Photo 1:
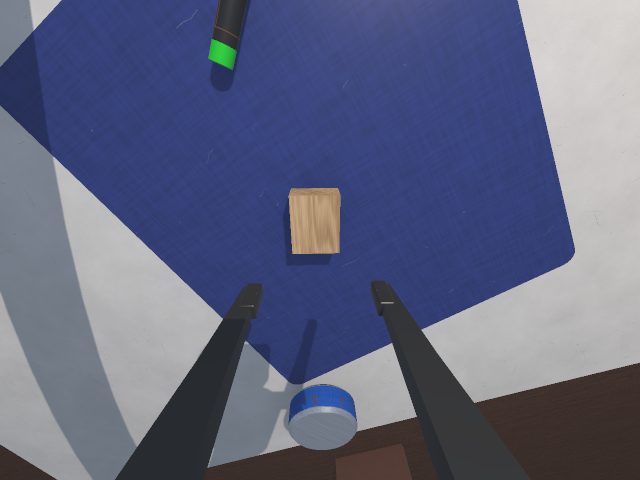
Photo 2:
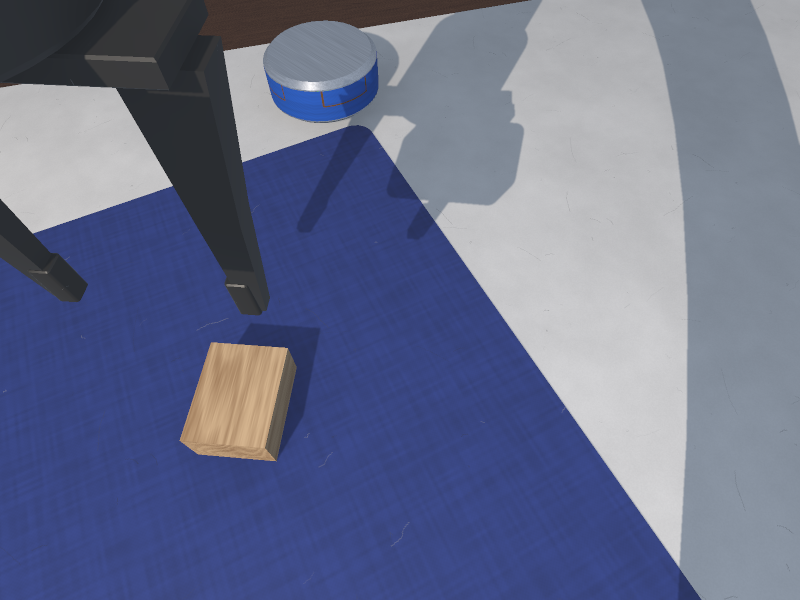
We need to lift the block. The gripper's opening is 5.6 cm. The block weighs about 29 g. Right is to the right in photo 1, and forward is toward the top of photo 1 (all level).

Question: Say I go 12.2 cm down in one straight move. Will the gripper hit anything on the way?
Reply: Yes.
